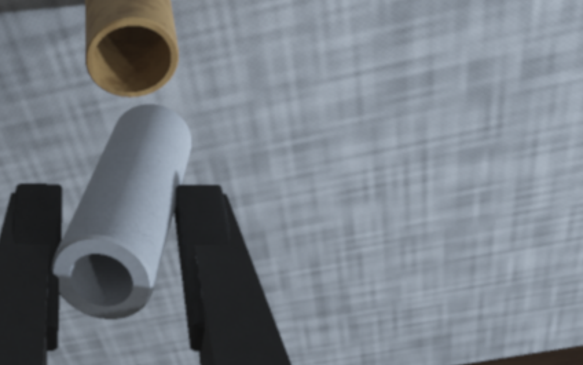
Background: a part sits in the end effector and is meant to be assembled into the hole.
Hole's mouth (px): (132, 59)
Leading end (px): (151, 140)
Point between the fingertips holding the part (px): (118, 196)
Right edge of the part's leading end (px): (191, 140)
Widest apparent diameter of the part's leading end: 79 px
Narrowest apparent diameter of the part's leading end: 69 px
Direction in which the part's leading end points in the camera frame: [0.23, -0.50, 0.83]
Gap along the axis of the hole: 14.2 mm
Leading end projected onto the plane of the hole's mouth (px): (147, 99)
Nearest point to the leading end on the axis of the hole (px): (135, 99)
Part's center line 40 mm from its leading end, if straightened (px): (166, 289)
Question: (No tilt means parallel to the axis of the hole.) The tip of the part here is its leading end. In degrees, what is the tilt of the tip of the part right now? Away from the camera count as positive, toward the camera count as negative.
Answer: +12.3°
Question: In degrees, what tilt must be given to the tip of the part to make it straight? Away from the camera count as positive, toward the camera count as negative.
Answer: -12.3°
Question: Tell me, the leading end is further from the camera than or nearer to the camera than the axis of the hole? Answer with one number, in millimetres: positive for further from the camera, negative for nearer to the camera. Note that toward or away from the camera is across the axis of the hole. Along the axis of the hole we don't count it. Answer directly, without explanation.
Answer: 10.5
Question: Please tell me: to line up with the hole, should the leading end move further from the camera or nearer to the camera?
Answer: Nearer
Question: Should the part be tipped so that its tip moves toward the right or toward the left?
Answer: Its tip should move toward the left.
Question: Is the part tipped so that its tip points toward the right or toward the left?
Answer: Its tip points toward the right.
